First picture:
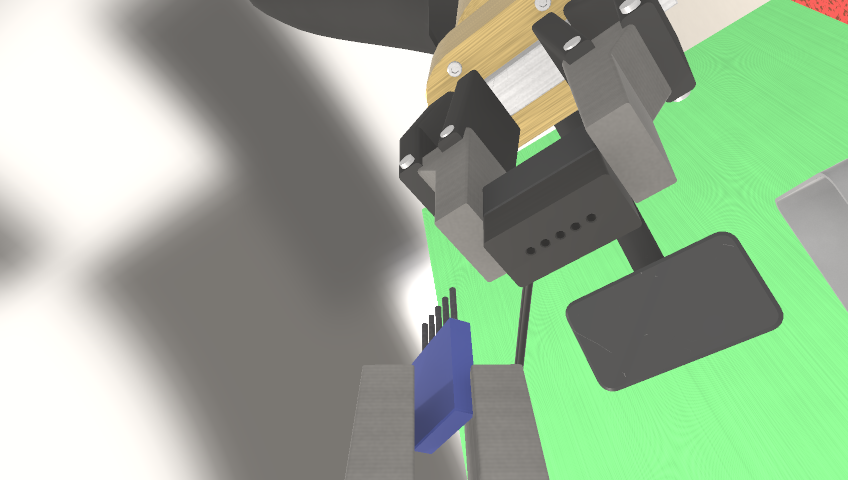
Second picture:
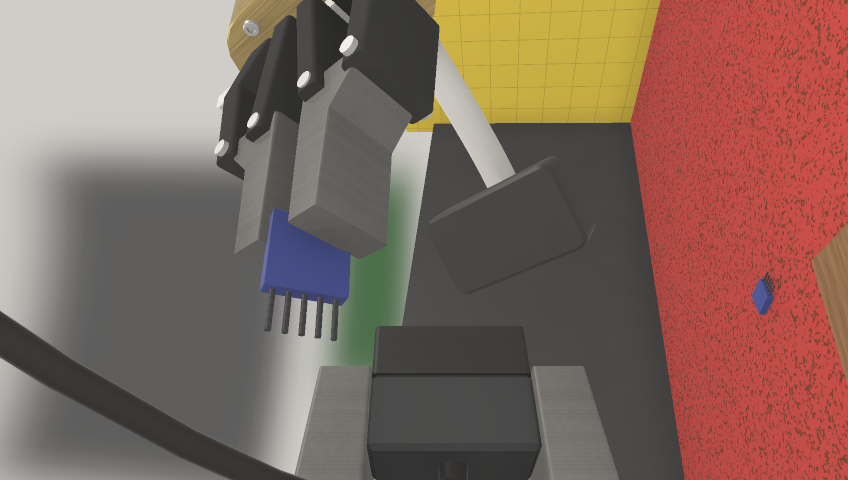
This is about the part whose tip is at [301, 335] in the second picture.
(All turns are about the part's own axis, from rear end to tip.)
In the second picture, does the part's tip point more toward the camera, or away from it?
toward
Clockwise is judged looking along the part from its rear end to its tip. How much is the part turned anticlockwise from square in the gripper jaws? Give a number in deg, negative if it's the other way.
-24
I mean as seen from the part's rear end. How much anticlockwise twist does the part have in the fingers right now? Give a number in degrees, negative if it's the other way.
-24
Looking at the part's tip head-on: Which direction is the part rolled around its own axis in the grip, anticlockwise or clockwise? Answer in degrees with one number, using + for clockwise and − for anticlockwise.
-24
